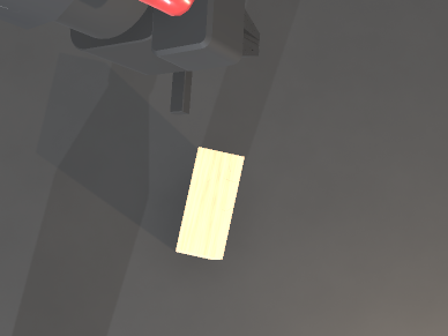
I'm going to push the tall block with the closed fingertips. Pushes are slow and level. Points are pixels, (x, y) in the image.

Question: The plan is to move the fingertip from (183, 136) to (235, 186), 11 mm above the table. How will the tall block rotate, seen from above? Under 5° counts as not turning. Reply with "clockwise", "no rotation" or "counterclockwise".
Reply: clockwise
